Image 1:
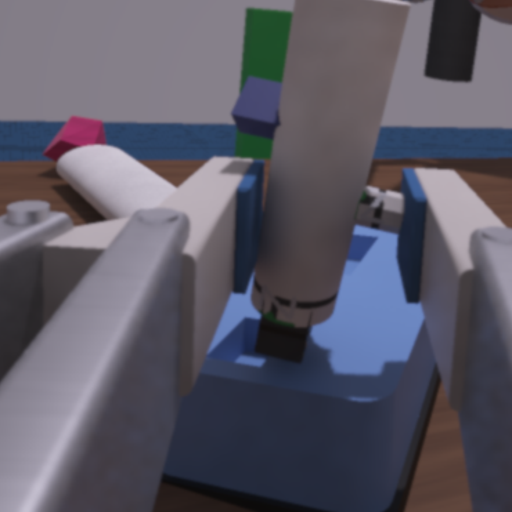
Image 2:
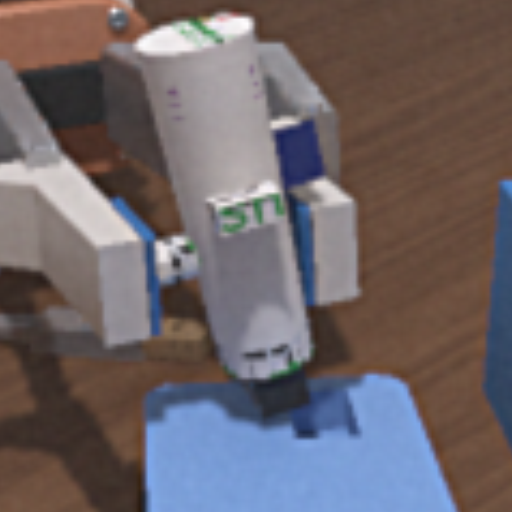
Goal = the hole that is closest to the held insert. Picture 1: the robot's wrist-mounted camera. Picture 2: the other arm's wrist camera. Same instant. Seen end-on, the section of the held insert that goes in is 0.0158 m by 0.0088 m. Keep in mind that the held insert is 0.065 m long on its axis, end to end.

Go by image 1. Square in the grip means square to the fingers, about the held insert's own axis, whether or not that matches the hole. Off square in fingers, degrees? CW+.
+6°

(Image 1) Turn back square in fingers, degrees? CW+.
-6°

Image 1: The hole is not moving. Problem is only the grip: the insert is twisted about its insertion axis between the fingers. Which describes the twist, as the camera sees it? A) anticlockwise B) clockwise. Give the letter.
B

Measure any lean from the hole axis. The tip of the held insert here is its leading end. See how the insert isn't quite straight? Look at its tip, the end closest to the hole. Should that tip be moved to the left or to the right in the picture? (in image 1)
Right

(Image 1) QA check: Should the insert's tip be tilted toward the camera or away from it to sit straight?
The tip should be tilted 4° toward the camera.

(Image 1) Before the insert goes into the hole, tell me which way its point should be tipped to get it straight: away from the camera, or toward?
Toward

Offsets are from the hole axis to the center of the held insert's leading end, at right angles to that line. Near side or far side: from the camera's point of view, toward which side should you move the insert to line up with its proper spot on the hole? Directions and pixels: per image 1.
Far side

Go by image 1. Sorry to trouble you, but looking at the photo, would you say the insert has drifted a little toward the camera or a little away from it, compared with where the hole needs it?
toward

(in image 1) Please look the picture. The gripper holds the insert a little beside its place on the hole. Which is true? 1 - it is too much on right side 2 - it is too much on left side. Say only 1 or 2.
1

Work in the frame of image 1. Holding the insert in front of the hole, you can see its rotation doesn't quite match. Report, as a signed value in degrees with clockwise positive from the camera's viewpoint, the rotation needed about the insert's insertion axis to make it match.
+10 degrees

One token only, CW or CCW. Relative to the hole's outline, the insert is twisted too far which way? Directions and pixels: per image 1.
CCW
